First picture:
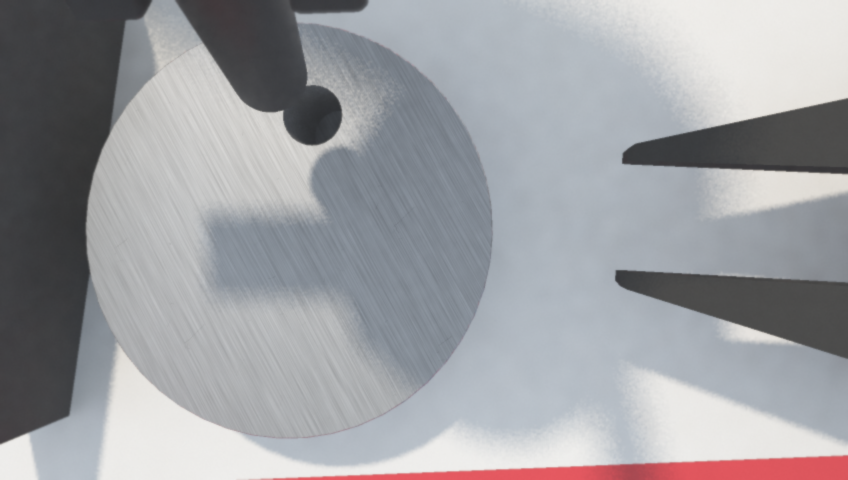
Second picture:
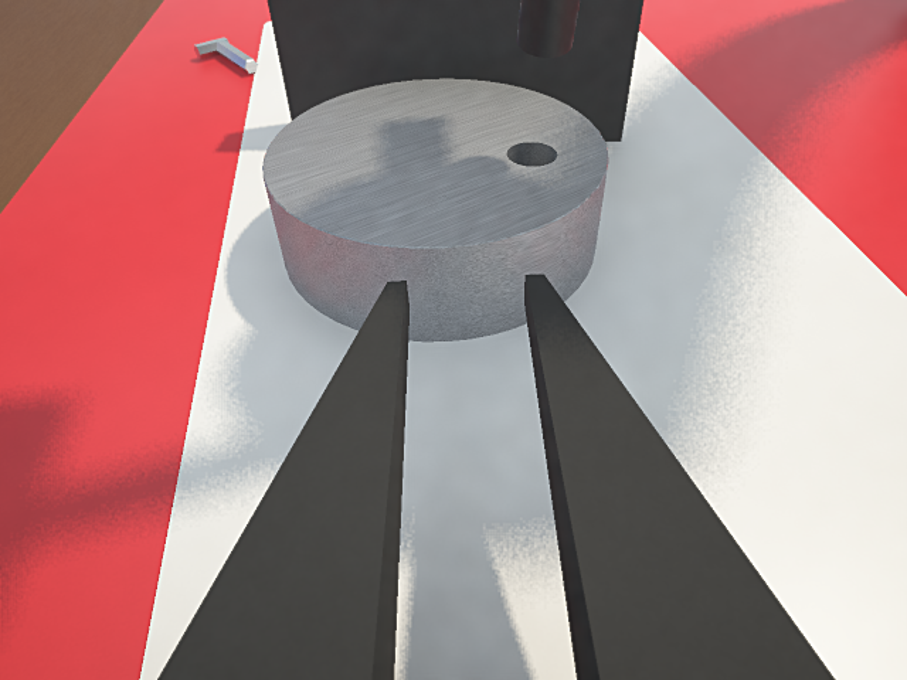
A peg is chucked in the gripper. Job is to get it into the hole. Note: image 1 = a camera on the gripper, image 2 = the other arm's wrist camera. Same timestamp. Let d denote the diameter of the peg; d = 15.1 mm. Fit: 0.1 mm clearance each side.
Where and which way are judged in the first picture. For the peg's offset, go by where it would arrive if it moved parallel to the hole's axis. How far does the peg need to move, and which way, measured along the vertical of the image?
1.5 mm toward the bottom
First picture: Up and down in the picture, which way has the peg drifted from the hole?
Up
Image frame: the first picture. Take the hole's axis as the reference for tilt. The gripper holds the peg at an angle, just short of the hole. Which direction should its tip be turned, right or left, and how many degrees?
Right, 12 degrees
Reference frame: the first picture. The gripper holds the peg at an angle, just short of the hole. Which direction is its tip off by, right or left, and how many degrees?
Left, 12 degrees
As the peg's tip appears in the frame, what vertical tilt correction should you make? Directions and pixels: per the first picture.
Tip tilted up
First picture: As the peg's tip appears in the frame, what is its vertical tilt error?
Tip tilted down
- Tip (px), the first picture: (269, 75)
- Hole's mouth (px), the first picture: (312, 115)
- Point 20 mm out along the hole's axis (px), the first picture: (288, 97)
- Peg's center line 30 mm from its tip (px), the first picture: (246, 19)
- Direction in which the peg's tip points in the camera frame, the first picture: [-0.12, 0.03, 0.99]
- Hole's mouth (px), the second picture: (532, 154)
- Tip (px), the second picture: (544, 41)
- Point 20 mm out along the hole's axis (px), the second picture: (536, 89)
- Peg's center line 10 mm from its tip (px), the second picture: (549, 5)
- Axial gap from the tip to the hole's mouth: 33.0 mm
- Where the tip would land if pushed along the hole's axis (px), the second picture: (536, 153)
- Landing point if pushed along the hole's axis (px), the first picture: (313, 109)
